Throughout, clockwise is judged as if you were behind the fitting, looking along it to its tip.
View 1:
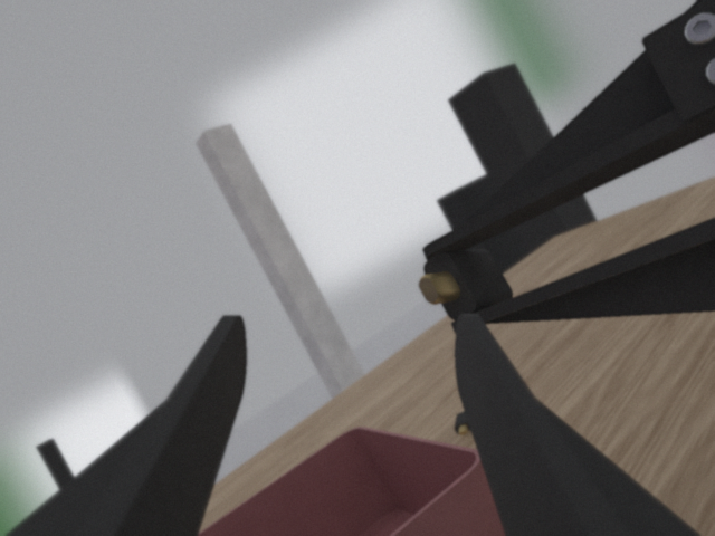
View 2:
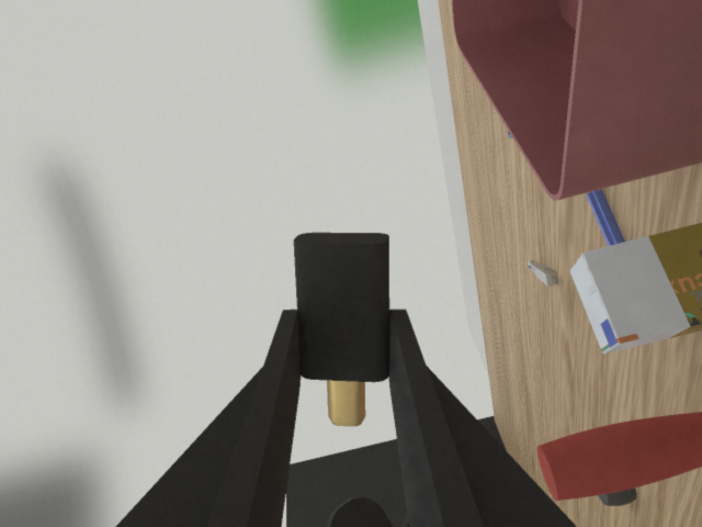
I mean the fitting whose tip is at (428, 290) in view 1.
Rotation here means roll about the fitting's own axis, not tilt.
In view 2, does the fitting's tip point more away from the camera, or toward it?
Away

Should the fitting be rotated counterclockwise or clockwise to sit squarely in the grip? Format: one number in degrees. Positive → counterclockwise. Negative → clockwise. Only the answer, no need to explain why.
8.0

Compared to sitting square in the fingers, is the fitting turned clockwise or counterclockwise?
Clockwise
